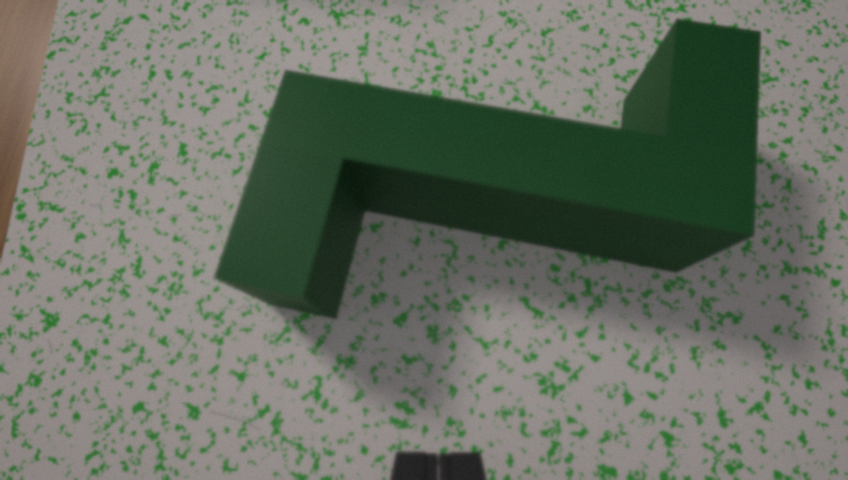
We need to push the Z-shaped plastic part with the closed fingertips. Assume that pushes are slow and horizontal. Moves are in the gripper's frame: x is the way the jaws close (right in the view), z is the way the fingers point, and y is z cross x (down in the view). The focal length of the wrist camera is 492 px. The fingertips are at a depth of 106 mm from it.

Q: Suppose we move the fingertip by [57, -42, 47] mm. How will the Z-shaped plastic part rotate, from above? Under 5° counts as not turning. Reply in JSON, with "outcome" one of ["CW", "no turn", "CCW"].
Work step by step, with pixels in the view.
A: The push goes from [438, 472] to [667, 194].
In the view, it goes mostly up.
The center of mass is at [495, 178]. Projected to the push's height, it's at [493, 185].
The push's line passes right of the center of mass.
Pushing up, right of the center of mass, turns it counterclockwise.
Answer: {"outcome": "CCW"}

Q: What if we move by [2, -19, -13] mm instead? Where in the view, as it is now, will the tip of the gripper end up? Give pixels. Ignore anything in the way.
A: [450, 476]

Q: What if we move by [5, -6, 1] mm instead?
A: [460, 451]

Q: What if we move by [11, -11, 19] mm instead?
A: [482, 369]

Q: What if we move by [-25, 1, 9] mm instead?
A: [328, 438]
